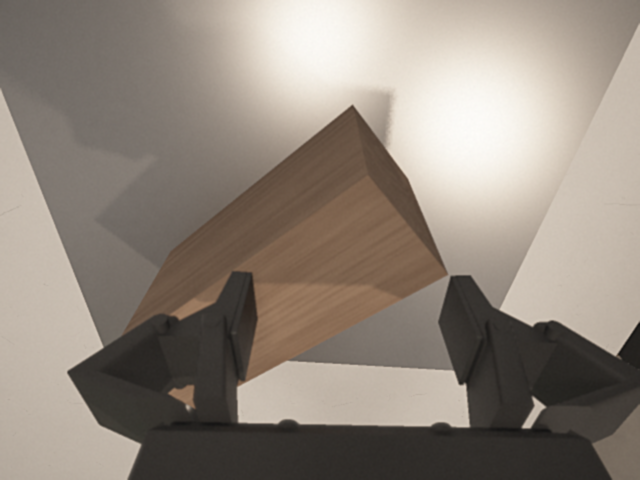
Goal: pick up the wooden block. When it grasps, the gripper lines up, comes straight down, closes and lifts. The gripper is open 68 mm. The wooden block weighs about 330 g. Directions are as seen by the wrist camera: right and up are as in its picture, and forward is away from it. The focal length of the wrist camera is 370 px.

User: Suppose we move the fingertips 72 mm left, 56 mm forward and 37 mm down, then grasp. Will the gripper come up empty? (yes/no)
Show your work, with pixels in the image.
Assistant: Open fingertips: (133, 351) and (265, 353)
Their height above the table: 59 mm
Way in: a finger hits the wooden block at (259, 374).
Answer: yes
